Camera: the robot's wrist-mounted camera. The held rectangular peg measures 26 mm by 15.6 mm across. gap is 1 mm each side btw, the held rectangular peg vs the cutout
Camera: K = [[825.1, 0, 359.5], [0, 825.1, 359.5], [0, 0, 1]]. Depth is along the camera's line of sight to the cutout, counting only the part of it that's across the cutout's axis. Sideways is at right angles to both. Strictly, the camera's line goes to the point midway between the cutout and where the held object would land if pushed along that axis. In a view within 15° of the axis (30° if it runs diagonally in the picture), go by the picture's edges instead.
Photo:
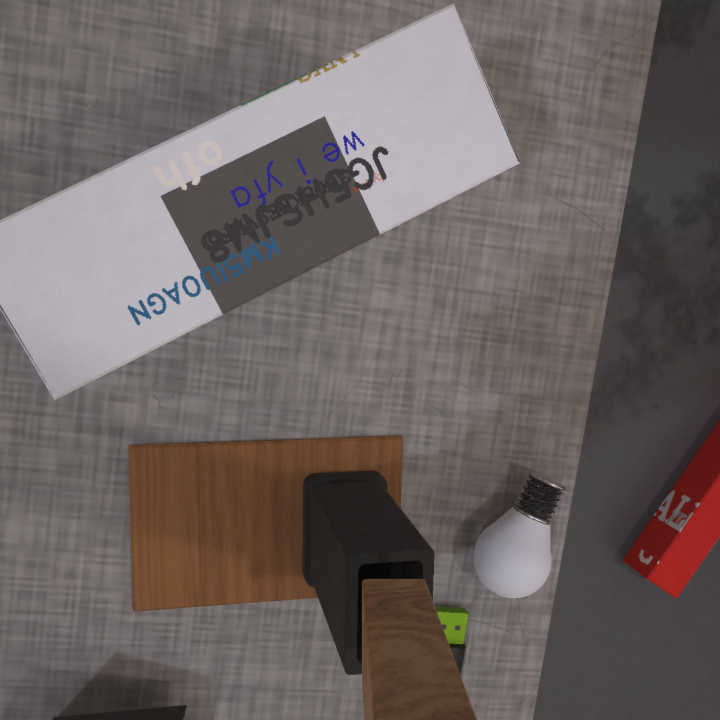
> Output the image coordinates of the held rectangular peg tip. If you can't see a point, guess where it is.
(393, 631)
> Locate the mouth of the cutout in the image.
(389, 612)
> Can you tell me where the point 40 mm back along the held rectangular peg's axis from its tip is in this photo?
(406, 698)
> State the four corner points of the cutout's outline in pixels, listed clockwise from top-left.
(358, 564), (423, 559), (420, 658), (356, 664)
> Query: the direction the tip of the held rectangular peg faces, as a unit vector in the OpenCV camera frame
[-0.02, 0.00, 1.00]
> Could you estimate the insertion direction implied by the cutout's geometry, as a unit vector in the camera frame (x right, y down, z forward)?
[-0.21, -0.15, 0.97]
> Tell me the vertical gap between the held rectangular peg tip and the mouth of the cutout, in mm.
16.4 mm
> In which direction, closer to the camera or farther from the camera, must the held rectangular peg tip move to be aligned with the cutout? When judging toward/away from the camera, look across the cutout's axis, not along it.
Farther
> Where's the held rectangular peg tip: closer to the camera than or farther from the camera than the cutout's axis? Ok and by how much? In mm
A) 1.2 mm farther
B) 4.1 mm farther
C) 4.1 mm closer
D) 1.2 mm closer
C
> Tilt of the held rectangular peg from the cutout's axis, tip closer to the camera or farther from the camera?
Farther
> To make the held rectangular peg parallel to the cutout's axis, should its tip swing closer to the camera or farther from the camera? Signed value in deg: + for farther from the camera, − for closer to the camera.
-13
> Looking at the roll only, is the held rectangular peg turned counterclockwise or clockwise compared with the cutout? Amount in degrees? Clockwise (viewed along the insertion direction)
0 deg
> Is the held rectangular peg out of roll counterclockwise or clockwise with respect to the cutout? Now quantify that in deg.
0 deg
